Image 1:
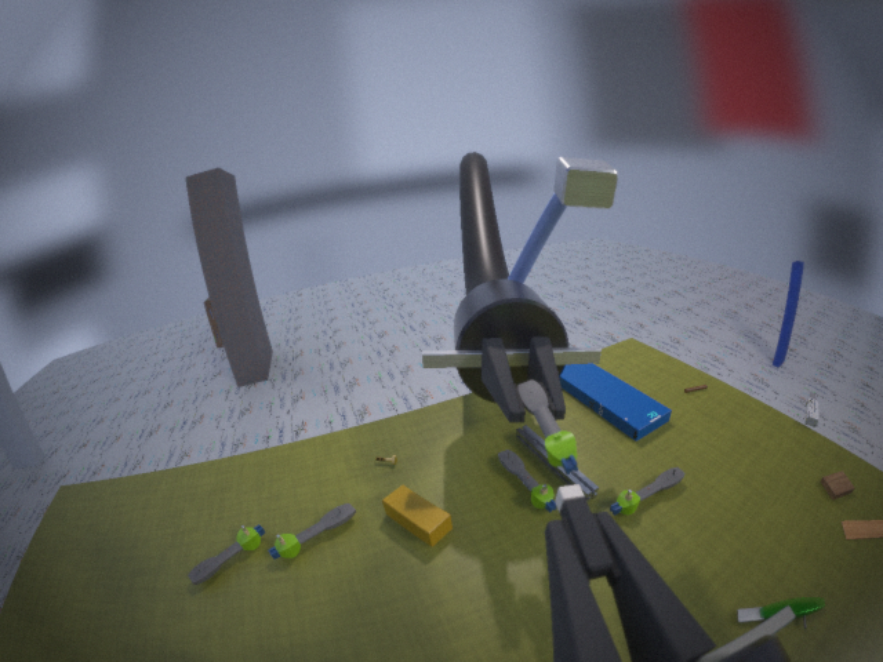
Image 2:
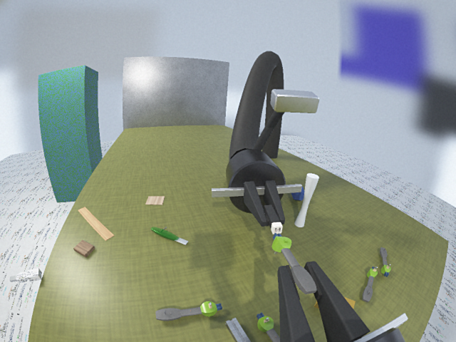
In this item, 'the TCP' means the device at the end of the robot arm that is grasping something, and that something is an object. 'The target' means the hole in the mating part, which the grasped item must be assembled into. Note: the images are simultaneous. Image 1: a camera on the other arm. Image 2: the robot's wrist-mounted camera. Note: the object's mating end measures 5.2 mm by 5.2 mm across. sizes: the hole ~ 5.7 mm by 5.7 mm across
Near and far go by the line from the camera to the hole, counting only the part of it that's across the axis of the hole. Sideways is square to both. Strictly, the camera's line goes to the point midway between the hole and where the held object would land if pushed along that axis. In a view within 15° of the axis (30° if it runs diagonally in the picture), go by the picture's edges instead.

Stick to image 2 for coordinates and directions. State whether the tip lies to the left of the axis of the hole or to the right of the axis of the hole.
Left
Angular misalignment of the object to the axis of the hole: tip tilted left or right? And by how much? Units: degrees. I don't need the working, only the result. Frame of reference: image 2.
Left, 6°
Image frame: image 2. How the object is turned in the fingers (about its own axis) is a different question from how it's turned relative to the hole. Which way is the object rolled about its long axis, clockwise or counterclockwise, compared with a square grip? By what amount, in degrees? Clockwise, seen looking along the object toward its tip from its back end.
Unclear from this view: somewhere between 33° clockwise and 1° clockwise. I'd look again from closer, or from another side.
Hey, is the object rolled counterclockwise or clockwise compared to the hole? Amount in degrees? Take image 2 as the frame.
Hard to tell from this view: somewhere between 38° clockwise and 6° clockwise. I'd look again from closer, or from another side.
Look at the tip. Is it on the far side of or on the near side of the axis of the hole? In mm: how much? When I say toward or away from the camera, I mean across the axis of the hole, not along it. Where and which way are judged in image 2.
Near side, 4.7 mm
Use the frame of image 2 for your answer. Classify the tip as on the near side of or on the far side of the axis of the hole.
Near side
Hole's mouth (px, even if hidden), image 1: (567, 493)
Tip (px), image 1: (572, 469)
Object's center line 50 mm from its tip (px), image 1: (534, 399)
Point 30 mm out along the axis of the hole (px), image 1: (547, 446)
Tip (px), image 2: (276, 235)
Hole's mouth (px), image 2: (277, 230)
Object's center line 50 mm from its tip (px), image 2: (301, 276)
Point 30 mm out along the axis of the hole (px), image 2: (287, 252)
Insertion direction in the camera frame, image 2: [-0.07, -0.36, 0.93]
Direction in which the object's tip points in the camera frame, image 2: [-0.15, -0.30, 0.94]
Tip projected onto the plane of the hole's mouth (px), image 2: (273, 228)
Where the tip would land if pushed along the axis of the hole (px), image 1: (579, 486)
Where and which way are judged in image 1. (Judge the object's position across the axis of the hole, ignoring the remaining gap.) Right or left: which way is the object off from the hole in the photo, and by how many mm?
Right, 5.6 mm
